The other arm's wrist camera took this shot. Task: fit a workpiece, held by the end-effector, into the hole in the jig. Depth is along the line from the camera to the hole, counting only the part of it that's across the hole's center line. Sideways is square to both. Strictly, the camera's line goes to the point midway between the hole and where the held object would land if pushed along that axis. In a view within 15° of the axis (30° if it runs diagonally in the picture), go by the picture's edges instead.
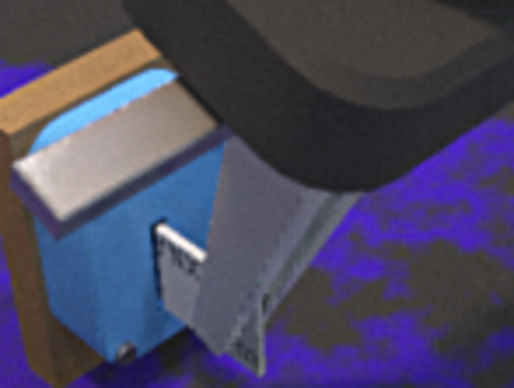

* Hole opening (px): (162, 266)
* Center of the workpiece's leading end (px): (162, 266)
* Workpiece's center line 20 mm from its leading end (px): (222, 309)
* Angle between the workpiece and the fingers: 67°
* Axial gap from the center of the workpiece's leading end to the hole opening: 0.2 mm
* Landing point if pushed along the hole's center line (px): (162, 266)
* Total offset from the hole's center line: 0.0 mm
